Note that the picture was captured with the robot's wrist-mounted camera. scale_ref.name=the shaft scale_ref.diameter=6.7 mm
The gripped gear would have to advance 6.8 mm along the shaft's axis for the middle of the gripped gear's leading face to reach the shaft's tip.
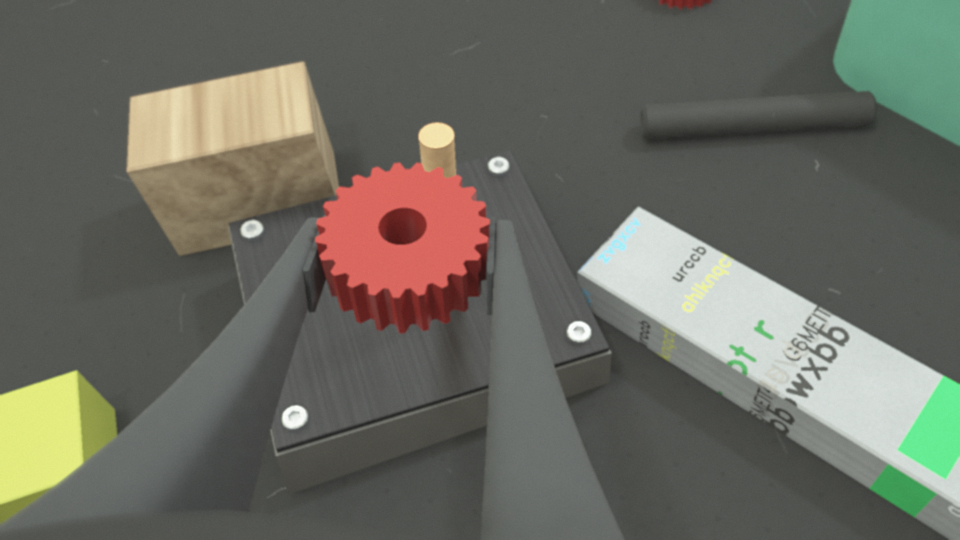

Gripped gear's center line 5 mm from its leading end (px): (405, 244)
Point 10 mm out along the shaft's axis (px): (433, 95)
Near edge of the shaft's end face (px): (437, 147)
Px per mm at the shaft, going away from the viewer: 3.7
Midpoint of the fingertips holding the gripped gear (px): (410, 236)
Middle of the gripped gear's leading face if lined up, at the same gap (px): (434, 108)
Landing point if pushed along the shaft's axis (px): (411, 288)
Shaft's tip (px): (436, 135)

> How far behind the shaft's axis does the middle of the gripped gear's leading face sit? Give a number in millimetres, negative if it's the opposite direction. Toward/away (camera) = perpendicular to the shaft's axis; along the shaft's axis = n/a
-35.2

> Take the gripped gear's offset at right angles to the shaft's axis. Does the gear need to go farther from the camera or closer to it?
Farther from the camera, by 35.2 mm.
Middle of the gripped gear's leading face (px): (407, 263)
